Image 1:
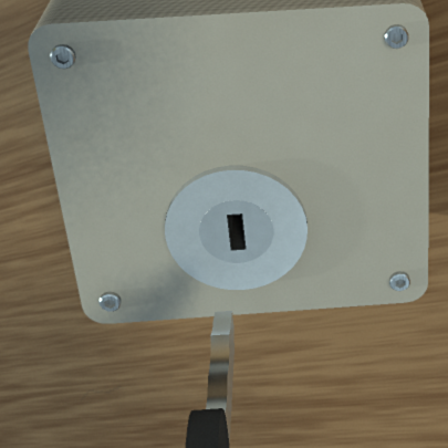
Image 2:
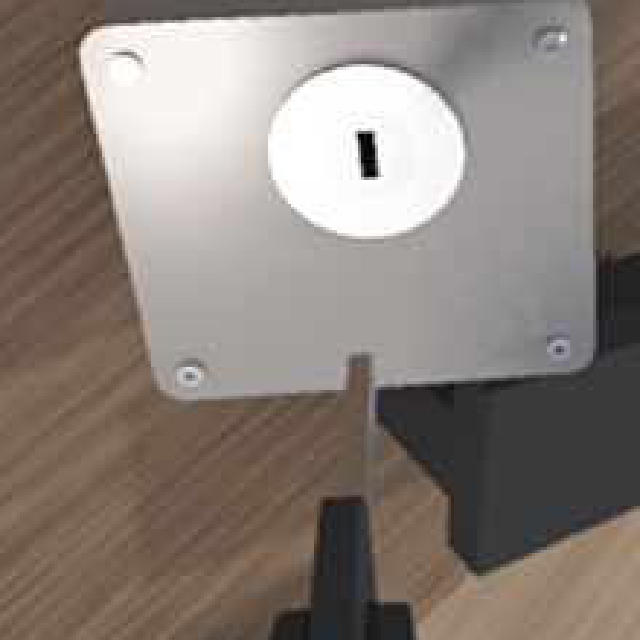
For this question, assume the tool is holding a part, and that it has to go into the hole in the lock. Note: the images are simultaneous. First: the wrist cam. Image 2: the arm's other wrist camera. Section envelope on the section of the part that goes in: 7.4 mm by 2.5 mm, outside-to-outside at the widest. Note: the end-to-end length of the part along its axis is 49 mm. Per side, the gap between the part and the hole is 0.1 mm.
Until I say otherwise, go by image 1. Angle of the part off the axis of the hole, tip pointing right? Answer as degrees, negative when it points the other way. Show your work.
Tip at (224, 317)
20 mm back along its center line: (218, 410)
If it were straight, that would be at (218, 412)
The difference has a component of 0.2 px left
At about 7.83 px/mm, that's 0.2 / 7.83 = 0.0 mm
Its tail end leans asin(0.0 / 20) = 0° that way
Answer: 0
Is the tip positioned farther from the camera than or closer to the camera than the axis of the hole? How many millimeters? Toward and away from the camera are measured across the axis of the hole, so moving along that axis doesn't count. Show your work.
Image 1: tip at (224, 317), hole at (236, 232)
Image 2: tip at (364, 363), hole at (367, 154)
Let g be the gap along the axis, d the offset away from image 1's camera, and s the offset to the right in image 1
s ≈ -1.2 mm
In image 1 it looks 12.5 mm out along the axis: 0.54 g + 0.84 d + 0.01 s = 12.5
In image 2 it looks 23.6 mm out along the axis: 0.48 g - 0.88 d + 0.02 s = 23.6
Solving: g = 35.1 mm, d = -7.7 mm
Answer: closer, 7.7 mm
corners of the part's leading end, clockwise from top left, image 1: (214, 311), (232, 310), (233, 323), (216, 324)
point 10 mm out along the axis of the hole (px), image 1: (234, 263)
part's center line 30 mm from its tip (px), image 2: (352, 566)
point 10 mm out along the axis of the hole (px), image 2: (365, 192)
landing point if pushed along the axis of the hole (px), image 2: (374, 203)
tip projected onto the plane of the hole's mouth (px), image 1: (232, 195)
